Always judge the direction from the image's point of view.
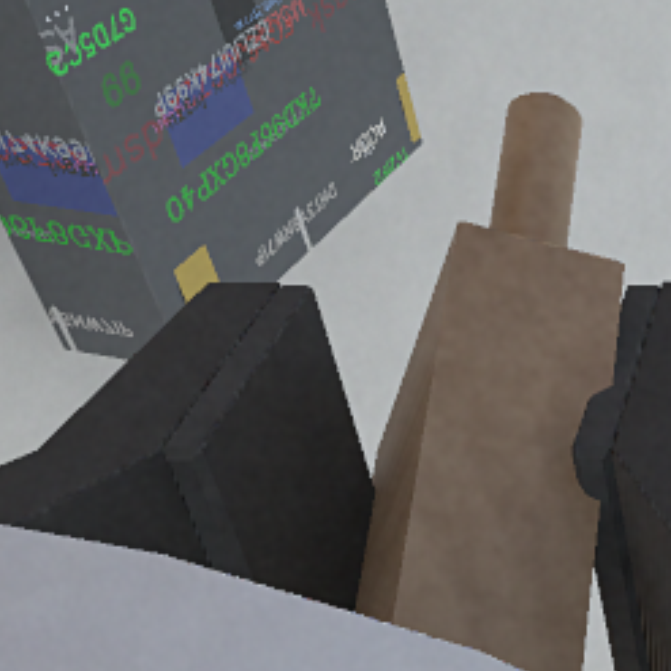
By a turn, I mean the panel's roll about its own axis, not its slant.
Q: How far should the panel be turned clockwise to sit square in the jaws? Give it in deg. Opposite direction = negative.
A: -27.1
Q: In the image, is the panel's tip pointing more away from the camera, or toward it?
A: away
